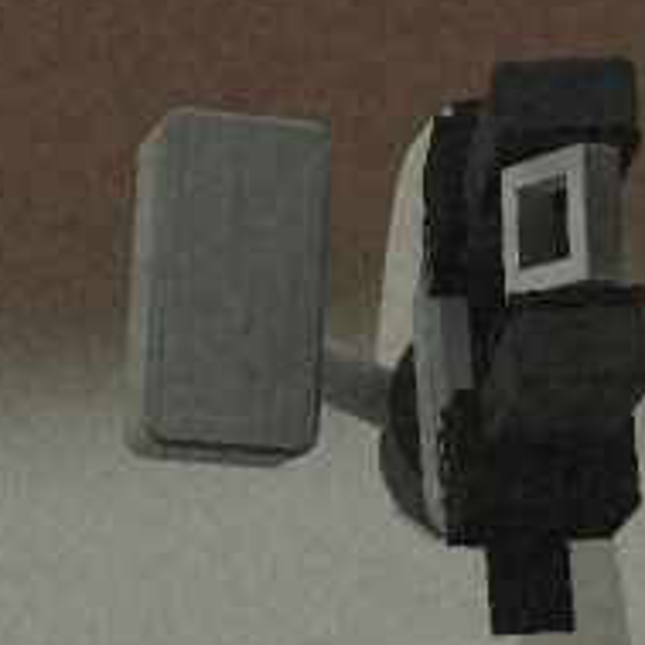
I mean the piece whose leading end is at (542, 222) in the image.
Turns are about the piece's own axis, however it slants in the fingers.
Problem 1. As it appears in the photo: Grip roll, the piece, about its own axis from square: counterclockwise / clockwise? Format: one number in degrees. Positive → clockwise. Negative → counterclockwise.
5
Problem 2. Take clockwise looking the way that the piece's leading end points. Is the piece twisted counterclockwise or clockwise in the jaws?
Counterclockwise
